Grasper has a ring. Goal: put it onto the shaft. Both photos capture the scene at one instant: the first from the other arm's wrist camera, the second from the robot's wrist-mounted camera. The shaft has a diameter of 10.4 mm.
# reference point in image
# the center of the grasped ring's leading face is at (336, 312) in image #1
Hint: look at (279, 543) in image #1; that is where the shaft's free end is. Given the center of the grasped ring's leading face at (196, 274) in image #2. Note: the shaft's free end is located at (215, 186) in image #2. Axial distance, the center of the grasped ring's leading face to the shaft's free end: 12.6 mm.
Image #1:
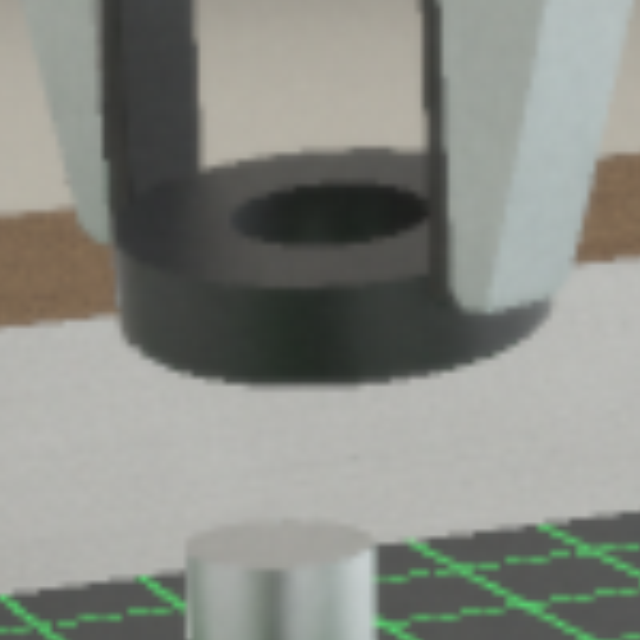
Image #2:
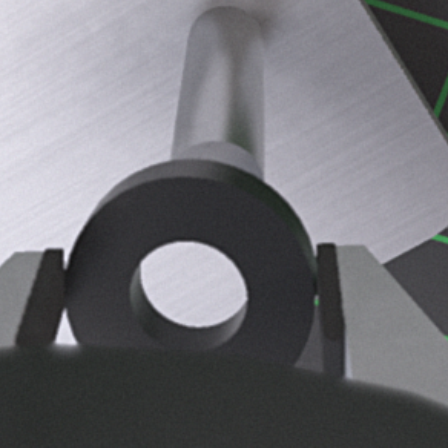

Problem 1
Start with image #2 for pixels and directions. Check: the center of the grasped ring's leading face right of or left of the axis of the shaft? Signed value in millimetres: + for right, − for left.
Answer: -1.2
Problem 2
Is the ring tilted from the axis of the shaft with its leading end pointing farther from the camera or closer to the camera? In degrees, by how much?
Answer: 6.5 degrees farther
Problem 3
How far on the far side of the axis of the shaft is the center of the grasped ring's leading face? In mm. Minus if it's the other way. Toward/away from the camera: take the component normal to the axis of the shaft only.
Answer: 3.3
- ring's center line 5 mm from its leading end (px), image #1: (331, 224)
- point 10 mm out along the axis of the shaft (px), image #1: (274, 364)
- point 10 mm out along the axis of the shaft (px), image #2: (212, 231)
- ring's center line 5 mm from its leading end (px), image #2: (189, 295)
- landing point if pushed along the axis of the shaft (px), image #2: (201, 214)
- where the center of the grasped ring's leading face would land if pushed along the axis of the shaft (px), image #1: (341, 537)
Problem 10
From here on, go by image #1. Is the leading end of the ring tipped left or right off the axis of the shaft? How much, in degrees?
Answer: 2.0 degrees right
